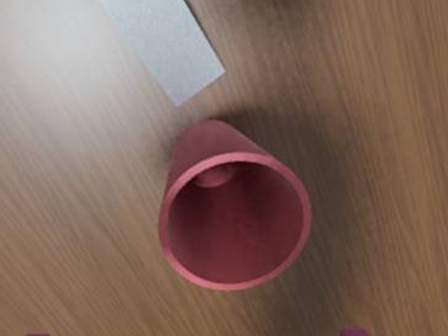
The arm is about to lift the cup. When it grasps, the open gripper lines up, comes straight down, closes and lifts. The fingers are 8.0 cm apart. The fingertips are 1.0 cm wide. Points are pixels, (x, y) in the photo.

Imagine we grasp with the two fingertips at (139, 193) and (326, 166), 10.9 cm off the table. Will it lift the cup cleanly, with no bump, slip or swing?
No
